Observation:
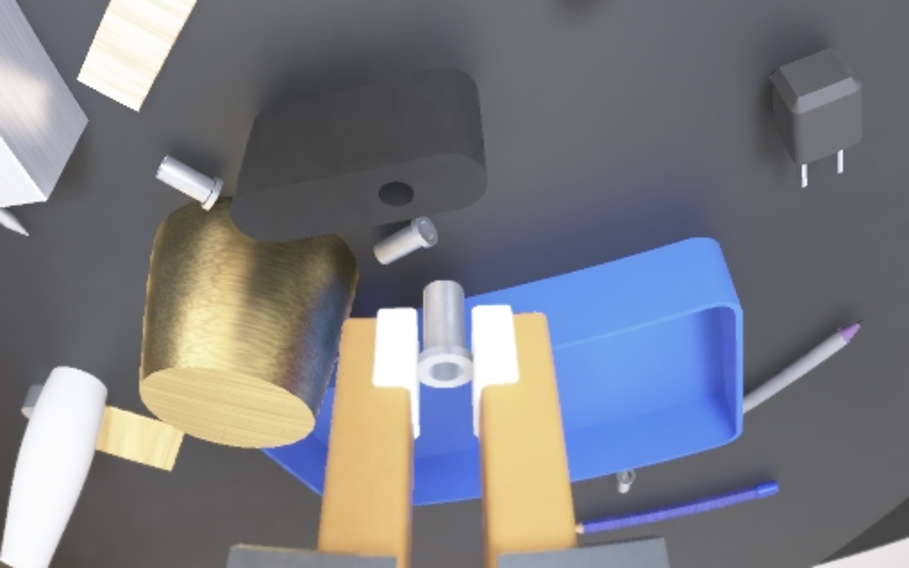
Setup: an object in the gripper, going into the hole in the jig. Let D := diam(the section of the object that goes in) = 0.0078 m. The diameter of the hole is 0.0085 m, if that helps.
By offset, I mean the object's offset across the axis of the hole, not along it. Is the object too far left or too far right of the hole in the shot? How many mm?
Right, 10.0 mm
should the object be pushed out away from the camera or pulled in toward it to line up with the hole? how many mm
pushed out away from the camera, 10.8 mm
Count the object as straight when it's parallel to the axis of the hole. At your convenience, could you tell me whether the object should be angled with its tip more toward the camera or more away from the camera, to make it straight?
Toward
